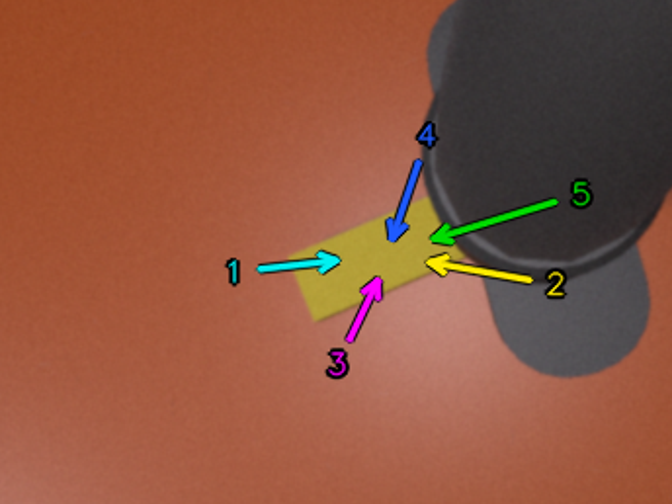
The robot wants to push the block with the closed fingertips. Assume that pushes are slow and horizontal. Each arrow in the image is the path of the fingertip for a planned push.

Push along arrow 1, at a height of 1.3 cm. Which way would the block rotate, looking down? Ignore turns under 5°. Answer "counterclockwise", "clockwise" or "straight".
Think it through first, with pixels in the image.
The push goes from (260, 269) to (336, 260).
In the image, it goes mostly right.
The center of mass is at (387, 254).
The push's line passes through the center of mass.
Pushing right, through the center of mass, slides it with almost no turn.
Answer: straight
